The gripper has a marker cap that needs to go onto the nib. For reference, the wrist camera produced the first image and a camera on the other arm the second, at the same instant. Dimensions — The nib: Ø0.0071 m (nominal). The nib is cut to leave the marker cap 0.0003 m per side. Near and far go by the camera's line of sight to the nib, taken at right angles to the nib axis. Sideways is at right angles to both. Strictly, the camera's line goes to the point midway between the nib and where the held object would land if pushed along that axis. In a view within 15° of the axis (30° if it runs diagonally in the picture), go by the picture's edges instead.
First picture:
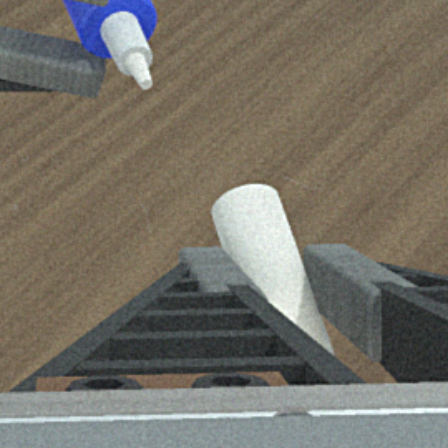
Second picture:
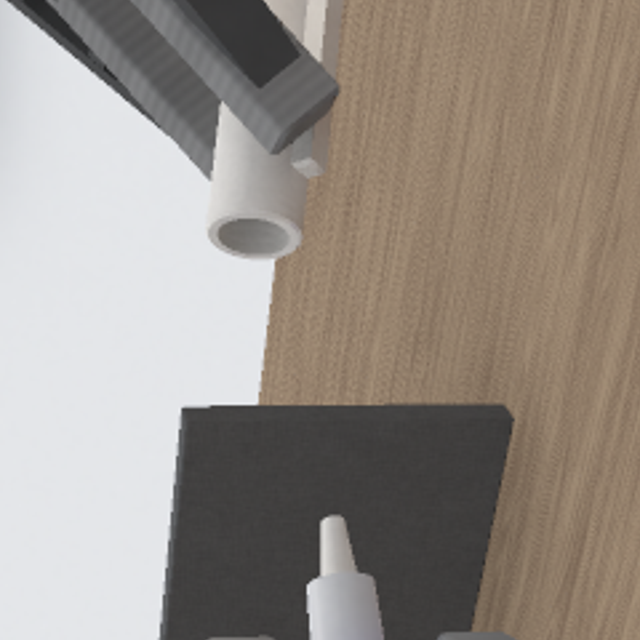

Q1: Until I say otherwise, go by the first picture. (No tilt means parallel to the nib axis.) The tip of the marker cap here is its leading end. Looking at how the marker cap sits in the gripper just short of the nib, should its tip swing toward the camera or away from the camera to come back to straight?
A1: Its tip should swing 8° away from the camera.
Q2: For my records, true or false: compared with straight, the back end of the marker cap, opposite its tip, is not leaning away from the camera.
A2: False
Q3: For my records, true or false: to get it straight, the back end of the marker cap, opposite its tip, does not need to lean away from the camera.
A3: True
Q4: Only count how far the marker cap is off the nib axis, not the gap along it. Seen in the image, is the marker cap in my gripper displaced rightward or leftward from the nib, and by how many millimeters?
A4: Rightward, 5.5 mm
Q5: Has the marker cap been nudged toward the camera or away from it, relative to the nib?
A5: Toward it
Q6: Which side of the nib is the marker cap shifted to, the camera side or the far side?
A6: The camera side, 1.8 mm.
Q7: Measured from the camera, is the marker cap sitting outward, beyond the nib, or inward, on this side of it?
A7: Inward
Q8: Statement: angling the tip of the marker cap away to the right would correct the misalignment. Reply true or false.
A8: false
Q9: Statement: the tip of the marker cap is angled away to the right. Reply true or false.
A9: true
